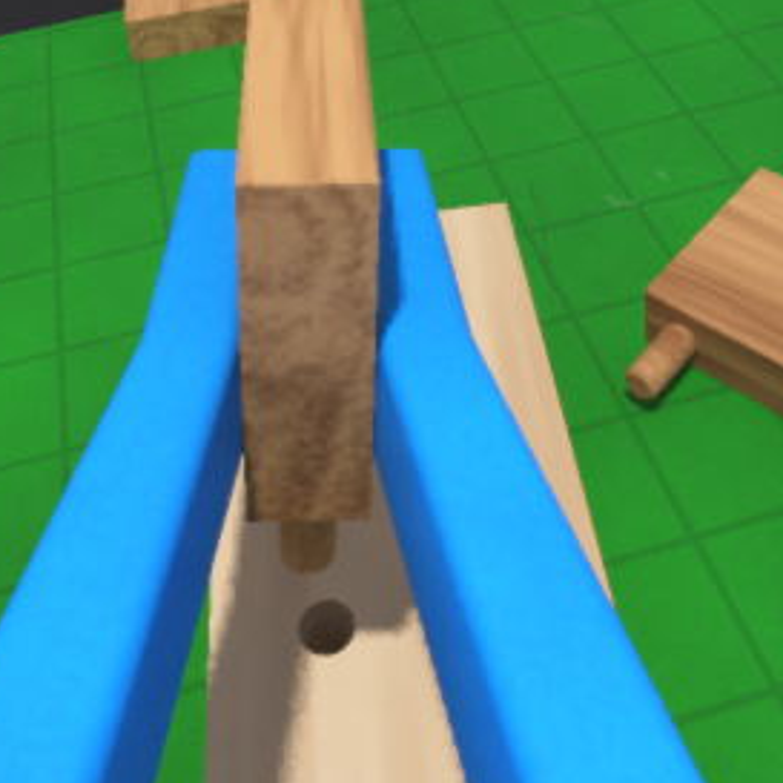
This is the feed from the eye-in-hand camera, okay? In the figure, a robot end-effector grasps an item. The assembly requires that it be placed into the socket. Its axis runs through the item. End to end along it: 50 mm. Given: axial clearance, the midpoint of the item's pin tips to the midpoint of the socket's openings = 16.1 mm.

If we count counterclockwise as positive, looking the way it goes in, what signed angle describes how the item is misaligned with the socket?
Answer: -2°
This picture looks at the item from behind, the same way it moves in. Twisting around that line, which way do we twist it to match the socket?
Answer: Counterclockwise.
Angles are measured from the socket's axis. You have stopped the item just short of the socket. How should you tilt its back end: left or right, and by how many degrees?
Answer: Left, 8°
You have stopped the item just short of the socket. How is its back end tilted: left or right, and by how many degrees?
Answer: Right, 8°
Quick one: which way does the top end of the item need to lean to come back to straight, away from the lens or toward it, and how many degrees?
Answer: Toward the lens, 3°
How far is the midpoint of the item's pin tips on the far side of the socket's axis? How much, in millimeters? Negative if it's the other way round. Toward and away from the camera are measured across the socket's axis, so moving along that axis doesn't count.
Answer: -3
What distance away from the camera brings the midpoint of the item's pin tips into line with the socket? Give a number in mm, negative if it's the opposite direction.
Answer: +3
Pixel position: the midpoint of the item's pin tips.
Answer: [307, 433]
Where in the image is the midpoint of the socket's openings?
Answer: [320, 504]
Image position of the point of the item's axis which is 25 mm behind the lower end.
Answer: [306, 254]
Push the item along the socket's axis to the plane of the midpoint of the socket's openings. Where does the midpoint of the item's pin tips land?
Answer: [324, 525]
